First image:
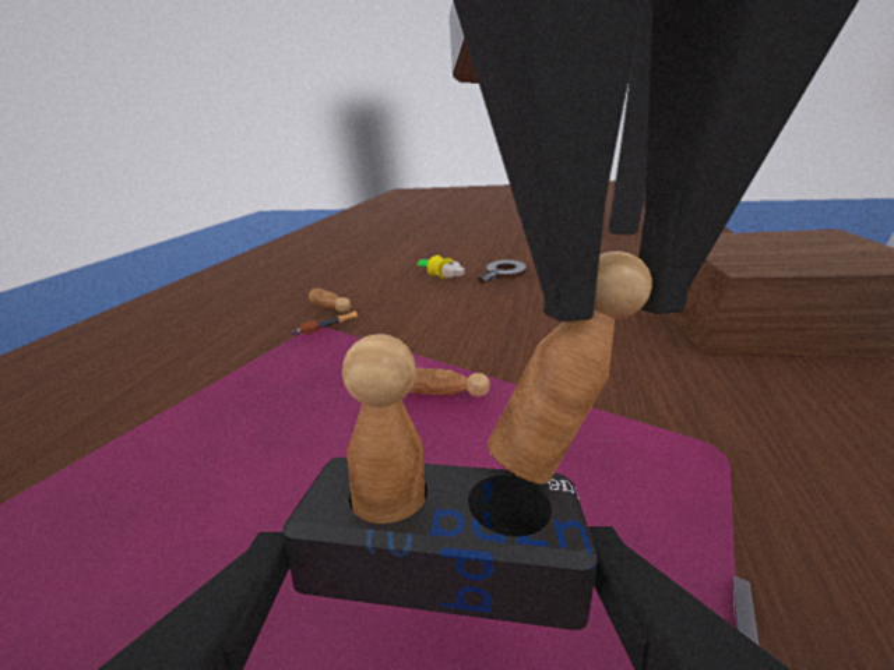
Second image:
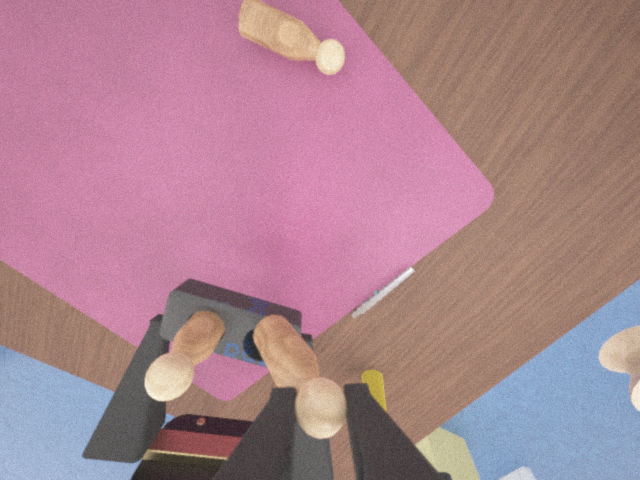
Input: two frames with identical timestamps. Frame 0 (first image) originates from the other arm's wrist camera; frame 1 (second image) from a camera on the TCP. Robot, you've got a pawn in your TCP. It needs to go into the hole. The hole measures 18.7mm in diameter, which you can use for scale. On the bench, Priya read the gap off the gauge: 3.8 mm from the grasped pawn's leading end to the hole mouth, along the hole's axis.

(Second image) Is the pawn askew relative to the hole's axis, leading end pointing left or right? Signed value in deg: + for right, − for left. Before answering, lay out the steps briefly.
Leading end at x=271, y=331
50 mm back along its center line: x=324, y=411
If it were straight, that would be at x=245, y=430
The difference has a component of 72.2 px right
At about 3.45 px/mm, that's 72.2 / 3.45 = 20.9 mm
Its rear end leans asin(20.9 / 50) = 25° that way, so its leading end points left
=> -25
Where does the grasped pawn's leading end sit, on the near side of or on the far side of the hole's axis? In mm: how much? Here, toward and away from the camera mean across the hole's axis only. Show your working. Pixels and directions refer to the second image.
The second image: leading end at x=271, y=331, hole at x=261, y=344
The first image: leading end at x=517, y=461, hole at x=508, y=502
Let g be the gap along the axis, d the offset away from the second image's camera, and s the offset to the right in the second image
s ≈ 2.8 mm
In the second image it looks -6.4 mm out along the axis: 0.57 g + 0.82 d - 0.01 s = -6.4
In the first image it looks 9.8 mm out along the axis: 0.75 g - 0.66 d + 0.07 s = 9.8
Solving: g = 3.7 mm, d = -10.3 mm
=> 10.3 mm to the near side
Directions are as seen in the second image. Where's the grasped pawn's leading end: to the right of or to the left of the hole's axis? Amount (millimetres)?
2.8 mm right
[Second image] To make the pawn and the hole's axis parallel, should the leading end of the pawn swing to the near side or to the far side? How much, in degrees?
9° to the near side
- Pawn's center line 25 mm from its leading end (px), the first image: x=564, y=374
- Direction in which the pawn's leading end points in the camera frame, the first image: [-0.41, 0.89, 0.17]
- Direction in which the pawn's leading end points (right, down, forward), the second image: [-0.45, -0.15, 0.88]
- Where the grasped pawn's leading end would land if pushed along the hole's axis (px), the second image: x=272, y=327
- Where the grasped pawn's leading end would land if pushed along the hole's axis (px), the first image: x=516, y=473
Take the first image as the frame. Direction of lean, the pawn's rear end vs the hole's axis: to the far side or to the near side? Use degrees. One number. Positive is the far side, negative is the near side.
12
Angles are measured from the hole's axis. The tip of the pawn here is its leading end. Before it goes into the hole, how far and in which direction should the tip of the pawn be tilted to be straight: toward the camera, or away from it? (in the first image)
12° away from the camera
